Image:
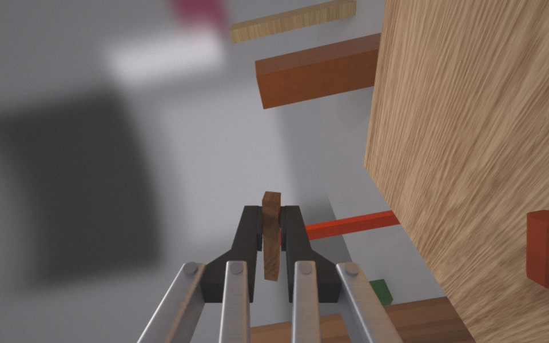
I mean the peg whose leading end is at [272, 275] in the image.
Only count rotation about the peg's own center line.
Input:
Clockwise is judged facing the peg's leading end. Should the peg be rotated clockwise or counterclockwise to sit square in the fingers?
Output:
clockwise
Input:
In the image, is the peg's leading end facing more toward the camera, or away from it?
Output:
away
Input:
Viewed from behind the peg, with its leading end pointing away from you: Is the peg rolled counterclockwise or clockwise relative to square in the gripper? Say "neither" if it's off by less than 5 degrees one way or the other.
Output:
clockwise
